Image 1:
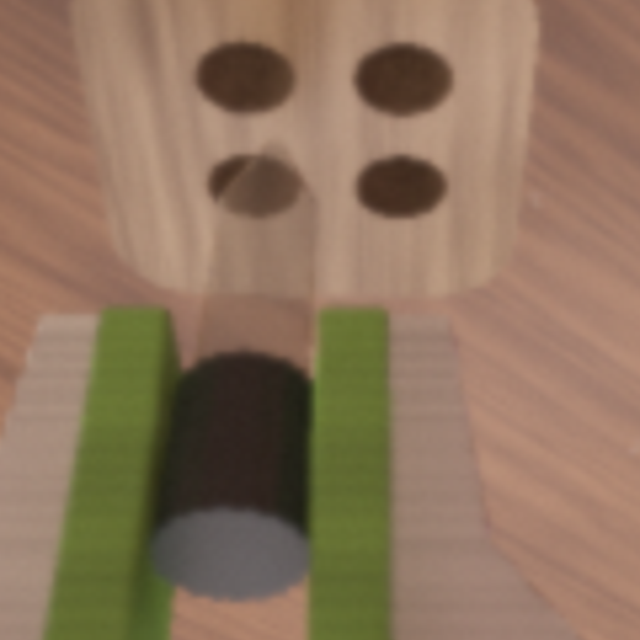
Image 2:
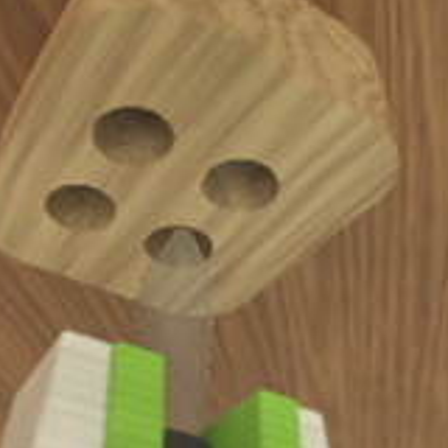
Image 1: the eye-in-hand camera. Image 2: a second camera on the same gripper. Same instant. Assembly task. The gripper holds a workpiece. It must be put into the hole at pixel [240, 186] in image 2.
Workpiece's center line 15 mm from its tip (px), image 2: [171, 339]
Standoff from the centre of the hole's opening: 3.1 mm
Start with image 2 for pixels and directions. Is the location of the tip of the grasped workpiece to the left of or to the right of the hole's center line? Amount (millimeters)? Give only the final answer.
6.9 mm left
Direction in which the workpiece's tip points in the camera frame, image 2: [0.08, -0.92, 0.39]
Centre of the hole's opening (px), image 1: [253, 186]
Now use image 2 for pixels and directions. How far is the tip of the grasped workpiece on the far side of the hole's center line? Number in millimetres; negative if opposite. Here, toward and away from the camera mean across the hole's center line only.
+5.9
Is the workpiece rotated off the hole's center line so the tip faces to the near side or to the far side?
Near side
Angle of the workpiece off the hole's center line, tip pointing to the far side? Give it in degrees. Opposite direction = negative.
-4
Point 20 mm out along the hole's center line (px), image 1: [234, 358]
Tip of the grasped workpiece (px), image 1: [275, 149]
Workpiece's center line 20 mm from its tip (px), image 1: [257, 317]
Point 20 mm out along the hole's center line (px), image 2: [240, 325]
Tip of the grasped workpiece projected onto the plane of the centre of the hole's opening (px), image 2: [184, 215]
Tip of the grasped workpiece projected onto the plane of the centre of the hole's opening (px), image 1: [277, 126]
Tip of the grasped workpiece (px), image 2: [183, 233]
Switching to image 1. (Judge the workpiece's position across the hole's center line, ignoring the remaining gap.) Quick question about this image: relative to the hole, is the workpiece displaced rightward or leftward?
It's displaced rightward.
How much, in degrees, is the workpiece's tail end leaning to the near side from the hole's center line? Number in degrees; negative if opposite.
+4
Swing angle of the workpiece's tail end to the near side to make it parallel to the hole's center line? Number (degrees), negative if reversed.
-4
